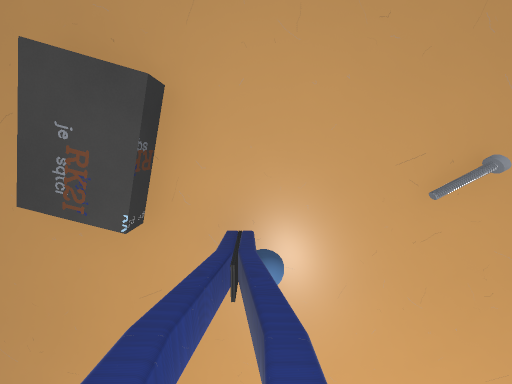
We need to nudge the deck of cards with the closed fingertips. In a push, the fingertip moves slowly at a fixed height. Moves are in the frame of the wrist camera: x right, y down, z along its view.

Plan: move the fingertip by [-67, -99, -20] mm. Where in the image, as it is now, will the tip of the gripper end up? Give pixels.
[118, 80]

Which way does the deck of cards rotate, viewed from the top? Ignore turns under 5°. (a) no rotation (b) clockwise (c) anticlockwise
c
